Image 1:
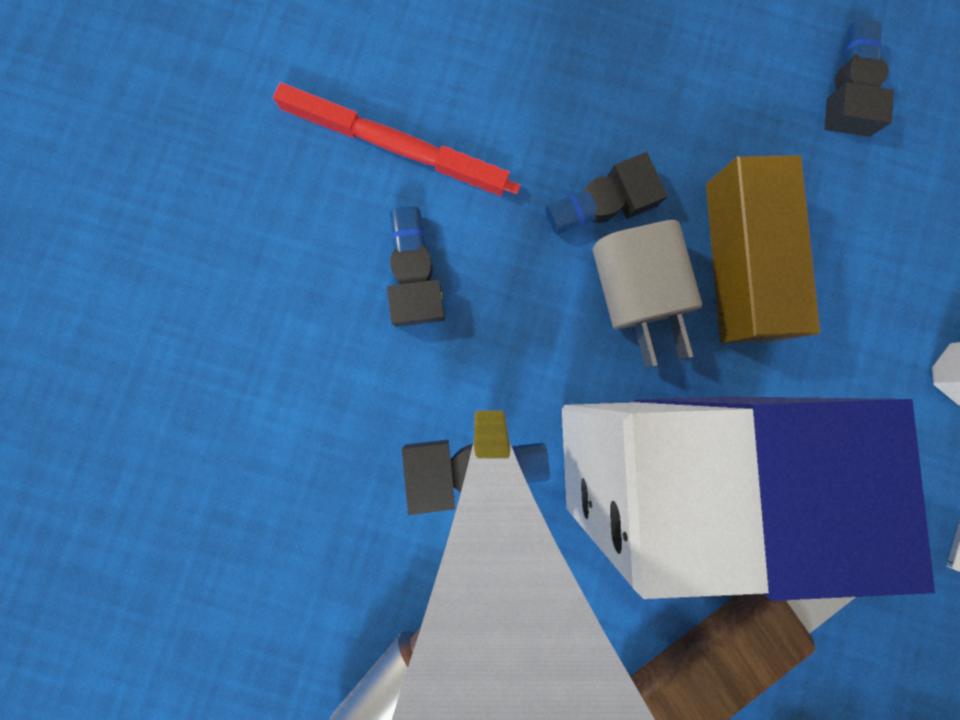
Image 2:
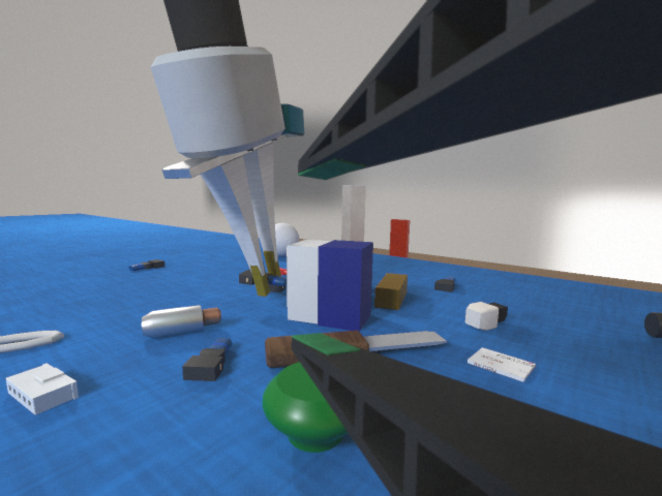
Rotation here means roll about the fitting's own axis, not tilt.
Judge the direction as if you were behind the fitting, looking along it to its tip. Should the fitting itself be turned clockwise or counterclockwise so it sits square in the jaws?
Clockwise

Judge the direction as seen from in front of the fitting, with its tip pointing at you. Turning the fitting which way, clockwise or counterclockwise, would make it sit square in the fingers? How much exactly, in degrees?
Counterclockwise, 16.7°

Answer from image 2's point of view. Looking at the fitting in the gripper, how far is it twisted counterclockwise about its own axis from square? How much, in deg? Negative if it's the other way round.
-16.7

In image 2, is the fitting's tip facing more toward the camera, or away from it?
Toward
